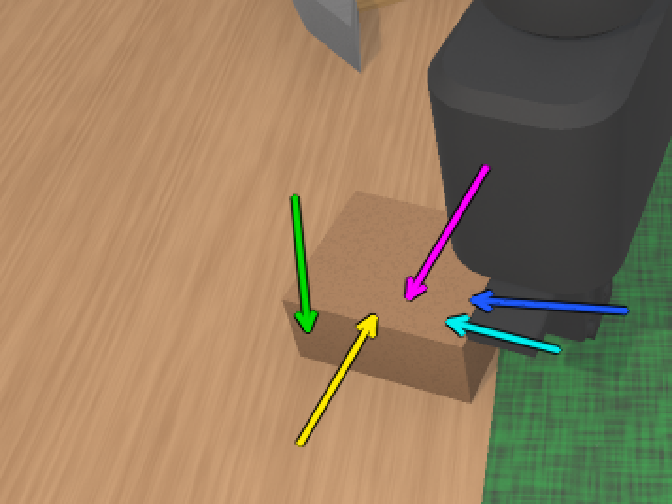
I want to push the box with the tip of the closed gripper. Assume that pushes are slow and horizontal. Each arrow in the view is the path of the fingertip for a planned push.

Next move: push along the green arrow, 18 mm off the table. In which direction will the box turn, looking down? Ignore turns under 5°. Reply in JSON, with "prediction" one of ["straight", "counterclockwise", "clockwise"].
{"prediction": "counterclockwise"}
